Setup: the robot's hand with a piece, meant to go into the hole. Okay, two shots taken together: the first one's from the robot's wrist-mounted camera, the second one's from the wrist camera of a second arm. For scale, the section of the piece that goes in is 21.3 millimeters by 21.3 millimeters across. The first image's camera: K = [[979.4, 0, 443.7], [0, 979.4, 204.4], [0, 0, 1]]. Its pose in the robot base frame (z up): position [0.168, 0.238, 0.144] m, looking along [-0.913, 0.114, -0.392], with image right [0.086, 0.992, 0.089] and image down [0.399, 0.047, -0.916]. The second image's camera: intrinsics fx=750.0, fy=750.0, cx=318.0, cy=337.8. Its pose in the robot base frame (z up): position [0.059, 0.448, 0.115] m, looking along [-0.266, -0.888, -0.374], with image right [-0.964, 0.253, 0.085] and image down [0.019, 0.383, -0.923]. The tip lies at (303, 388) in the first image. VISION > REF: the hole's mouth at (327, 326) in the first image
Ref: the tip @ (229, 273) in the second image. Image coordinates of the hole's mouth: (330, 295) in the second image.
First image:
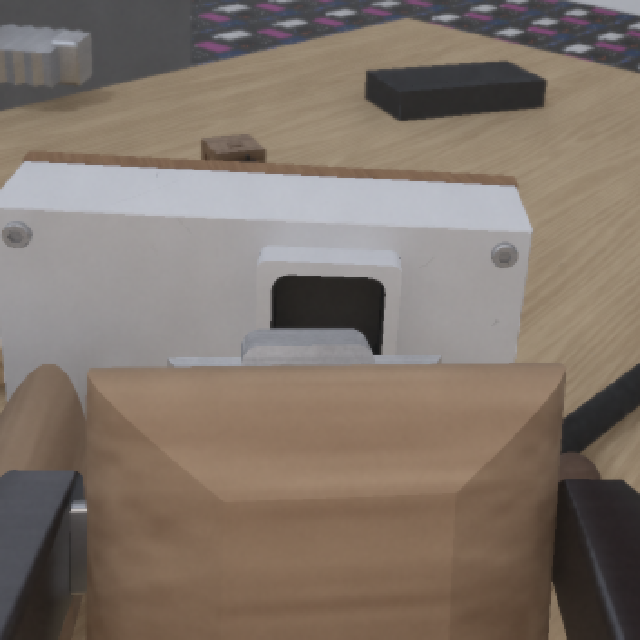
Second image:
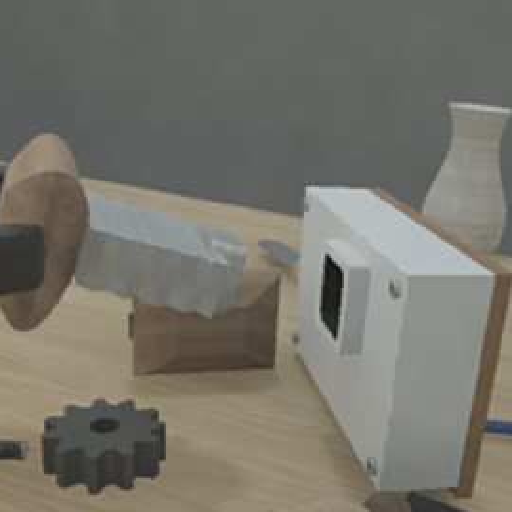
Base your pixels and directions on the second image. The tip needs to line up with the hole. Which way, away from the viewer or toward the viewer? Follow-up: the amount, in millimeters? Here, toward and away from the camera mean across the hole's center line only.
Toward, 2 mm
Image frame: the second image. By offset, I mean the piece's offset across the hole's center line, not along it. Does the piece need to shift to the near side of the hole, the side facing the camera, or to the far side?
near
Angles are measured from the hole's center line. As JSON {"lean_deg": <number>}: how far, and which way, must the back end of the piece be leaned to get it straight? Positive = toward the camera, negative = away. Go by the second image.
{"lean_deg": -11}
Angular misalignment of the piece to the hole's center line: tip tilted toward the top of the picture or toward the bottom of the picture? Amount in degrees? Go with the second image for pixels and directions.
Down, 14°
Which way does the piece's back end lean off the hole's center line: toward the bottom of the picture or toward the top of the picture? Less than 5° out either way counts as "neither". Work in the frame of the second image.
Up
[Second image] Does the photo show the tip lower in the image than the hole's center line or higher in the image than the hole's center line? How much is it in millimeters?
Higher, 7 mm
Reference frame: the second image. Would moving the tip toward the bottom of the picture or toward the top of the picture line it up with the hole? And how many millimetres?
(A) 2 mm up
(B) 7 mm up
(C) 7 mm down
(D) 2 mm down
C
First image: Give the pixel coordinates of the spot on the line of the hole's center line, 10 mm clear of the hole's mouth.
(326, 352)
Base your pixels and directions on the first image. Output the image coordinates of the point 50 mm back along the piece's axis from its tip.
(327, 515)
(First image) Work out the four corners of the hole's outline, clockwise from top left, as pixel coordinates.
(274, 276), (384, 281), (377, 372), (272, 369)
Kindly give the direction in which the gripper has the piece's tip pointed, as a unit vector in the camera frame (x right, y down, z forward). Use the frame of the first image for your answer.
[-0.20, -0.13, 0.97]
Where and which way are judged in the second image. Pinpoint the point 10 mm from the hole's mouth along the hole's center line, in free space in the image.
(299, 296)
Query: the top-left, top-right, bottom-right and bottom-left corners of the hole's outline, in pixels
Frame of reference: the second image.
(324, 252), (344, 273), (337, 342), (319, 316)
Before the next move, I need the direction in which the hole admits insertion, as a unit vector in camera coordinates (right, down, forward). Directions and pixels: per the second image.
[0.96, -0.02, 0.27]
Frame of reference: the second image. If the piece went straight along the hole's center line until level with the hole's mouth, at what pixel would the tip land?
(329, 273)
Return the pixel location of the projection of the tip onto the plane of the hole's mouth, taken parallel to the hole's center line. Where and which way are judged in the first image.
(310, 299)
